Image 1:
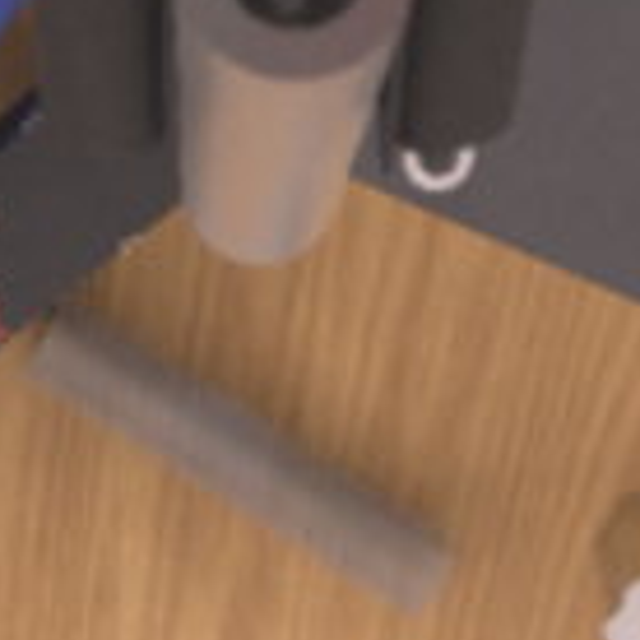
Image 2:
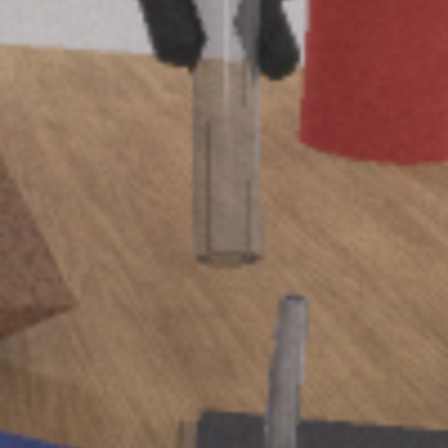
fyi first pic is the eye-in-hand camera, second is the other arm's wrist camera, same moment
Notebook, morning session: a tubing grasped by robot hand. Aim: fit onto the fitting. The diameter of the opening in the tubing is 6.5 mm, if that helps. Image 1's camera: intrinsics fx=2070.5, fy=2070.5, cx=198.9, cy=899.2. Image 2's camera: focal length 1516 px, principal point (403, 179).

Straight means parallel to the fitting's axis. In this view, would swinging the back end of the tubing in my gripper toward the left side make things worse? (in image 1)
No
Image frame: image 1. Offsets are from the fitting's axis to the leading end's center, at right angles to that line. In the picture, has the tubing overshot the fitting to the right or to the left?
It has overshot to the left.
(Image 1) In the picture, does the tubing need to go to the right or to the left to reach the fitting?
It needs to go to the right.
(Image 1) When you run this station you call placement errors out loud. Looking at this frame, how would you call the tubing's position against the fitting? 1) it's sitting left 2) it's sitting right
1
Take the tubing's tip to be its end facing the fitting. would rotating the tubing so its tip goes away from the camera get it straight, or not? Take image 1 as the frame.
no
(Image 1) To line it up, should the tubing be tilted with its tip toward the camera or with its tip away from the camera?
Tilt it 30° with its tip toward the camera.
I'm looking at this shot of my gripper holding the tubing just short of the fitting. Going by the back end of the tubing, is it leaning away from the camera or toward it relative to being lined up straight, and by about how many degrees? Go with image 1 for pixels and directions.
Toward the camera, 30°
